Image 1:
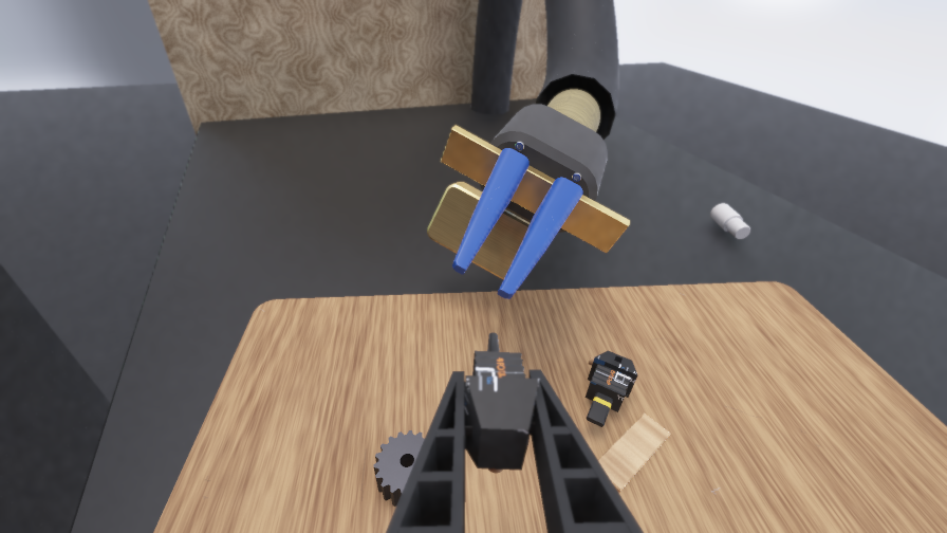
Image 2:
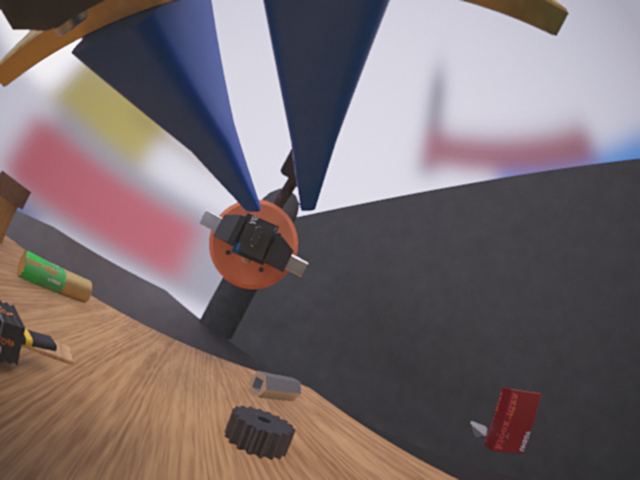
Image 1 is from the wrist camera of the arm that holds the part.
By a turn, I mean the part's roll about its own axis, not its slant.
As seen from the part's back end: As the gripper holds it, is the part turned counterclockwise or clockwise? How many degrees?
5° clockwise
